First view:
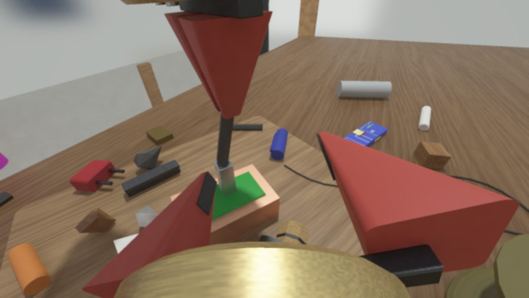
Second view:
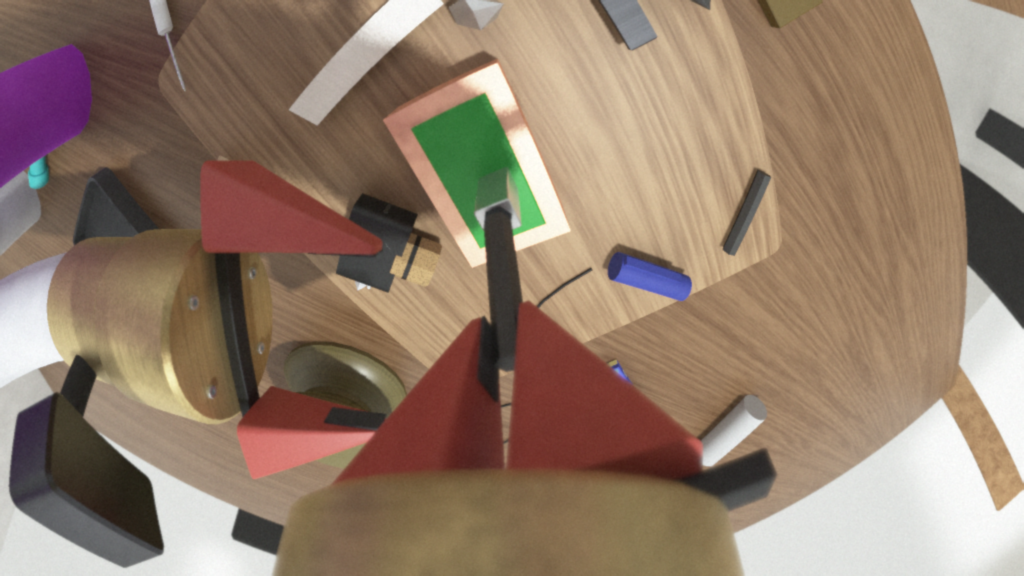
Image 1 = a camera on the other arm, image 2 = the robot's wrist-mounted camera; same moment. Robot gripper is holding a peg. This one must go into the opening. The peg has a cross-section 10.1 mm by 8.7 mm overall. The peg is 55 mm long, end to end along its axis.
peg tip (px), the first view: x=222, y=160
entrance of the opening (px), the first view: x=223, y=162
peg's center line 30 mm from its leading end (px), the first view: x=226, y=127
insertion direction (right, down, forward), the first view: [0.02, 0.79, 0.61]
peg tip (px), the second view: x=497, y=222
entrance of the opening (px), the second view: x=497, y=219
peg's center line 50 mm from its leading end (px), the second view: x=510, y=346
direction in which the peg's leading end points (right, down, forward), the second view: [-0.09, -0.80, 0.60]
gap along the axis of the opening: 3 mm
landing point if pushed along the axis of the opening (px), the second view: x=497, y=218
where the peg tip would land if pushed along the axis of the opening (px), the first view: x=222, y=163

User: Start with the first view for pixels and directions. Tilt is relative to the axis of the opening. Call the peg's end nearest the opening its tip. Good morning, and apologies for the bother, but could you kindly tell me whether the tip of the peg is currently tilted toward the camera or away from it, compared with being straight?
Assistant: Toward

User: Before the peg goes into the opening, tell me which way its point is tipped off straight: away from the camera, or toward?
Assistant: Toward

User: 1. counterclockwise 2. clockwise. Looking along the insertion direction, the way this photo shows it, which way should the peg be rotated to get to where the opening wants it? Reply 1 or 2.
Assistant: 1

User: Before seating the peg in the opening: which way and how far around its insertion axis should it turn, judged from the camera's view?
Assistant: counterclockwise 12°

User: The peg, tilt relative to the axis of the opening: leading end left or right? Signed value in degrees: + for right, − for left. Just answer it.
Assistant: -13

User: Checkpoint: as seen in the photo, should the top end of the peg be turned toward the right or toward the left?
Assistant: left
